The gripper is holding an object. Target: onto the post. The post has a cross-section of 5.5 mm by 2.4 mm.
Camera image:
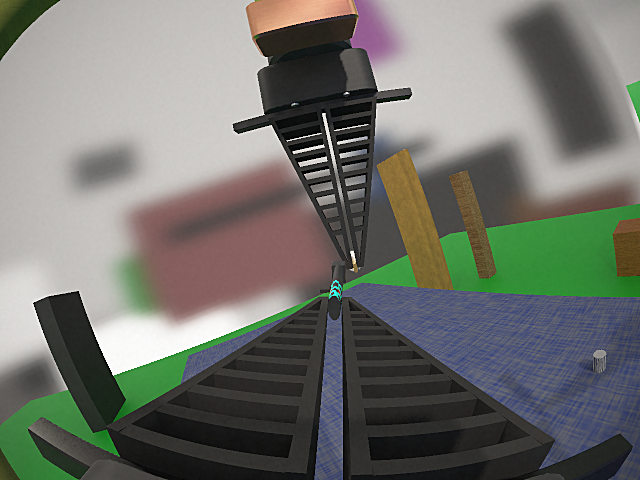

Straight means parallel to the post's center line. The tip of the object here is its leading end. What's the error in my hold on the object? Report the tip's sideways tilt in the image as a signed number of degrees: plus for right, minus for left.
2°
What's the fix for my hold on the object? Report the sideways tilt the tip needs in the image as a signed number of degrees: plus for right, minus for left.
-2°
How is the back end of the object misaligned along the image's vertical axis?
Tilted down
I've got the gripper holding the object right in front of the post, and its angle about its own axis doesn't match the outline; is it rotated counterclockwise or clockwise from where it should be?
It's rotated 9° clockwise from where it should be.
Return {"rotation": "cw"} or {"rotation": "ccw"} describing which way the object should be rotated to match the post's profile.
{"rotation": "ccw"}
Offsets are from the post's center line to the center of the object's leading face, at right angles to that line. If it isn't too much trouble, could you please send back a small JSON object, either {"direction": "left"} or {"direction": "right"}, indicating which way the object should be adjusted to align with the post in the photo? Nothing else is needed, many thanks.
{"direction": "right"}
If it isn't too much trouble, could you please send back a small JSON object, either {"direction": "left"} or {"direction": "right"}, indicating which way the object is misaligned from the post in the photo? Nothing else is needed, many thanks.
{"direction": "left"}
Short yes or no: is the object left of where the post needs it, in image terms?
Yes
